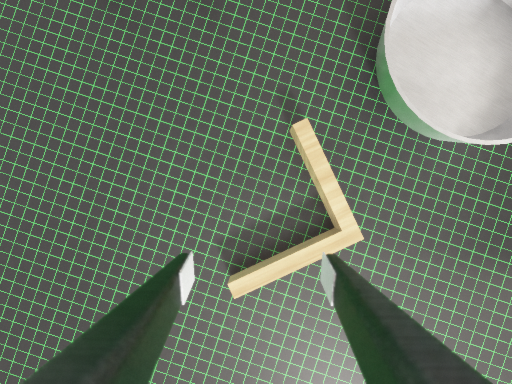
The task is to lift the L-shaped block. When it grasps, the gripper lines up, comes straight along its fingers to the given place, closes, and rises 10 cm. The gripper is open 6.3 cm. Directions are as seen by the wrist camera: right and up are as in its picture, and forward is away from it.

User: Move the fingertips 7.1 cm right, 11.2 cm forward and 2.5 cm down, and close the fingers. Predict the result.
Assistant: A finger hits the L-shaped block on the way in.

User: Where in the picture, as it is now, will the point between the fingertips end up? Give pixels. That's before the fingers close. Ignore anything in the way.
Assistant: (330, 256)

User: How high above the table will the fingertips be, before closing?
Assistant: -0.4 cm

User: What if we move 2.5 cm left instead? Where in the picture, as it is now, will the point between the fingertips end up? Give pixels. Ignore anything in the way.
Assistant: (207, 266)

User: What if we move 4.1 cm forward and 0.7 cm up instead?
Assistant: (257, 236)

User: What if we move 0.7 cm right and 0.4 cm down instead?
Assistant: (272, 273)

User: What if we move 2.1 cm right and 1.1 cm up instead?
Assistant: (300, 243)

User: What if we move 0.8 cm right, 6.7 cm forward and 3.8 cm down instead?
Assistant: (267, 288)

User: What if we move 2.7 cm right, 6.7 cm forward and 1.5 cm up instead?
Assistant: (291, 220)

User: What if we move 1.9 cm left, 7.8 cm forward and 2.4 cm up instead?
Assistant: (233, 207)

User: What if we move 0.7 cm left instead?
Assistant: (243, 266)
